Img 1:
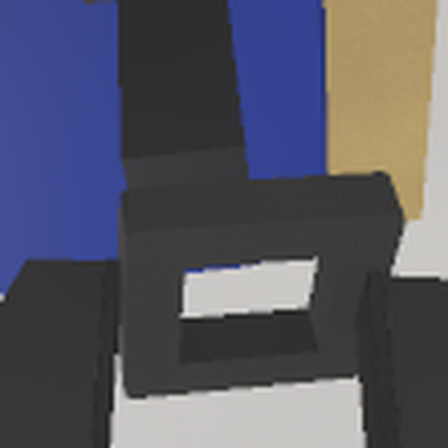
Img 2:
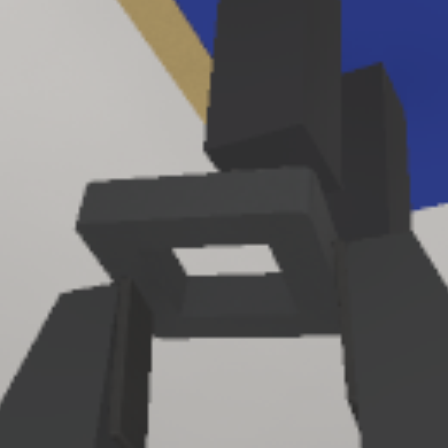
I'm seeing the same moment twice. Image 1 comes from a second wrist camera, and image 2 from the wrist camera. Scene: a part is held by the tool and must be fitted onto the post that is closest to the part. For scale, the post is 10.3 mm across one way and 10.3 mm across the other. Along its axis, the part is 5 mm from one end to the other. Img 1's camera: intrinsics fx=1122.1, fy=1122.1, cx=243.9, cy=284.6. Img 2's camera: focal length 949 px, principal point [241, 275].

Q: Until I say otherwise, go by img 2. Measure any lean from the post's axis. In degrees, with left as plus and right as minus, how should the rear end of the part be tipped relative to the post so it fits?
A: -4°
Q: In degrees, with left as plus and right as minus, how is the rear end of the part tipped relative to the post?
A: +4°
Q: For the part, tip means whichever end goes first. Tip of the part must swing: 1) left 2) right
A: 1
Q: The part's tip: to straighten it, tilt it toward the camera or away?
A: Away, by 3°.
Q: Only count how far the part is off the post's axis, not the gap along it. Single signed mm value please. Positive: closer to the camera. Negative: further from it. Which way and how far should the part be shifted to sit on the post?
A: 1
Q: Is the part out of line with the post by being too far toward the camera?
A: No
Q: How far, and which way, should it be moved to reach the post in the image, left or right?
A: 4 mm right
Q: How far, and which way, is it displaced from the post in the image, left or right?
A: 4 mm left
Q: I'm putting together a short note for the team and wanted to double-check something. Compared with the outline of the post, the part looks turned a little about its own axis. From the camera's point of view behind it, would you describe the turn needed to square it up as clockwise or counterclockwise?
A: Counterclockwise
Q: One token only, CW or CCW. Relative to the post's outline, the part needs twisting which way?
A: CCW
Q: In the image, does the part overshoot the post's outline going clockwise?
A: Yes.
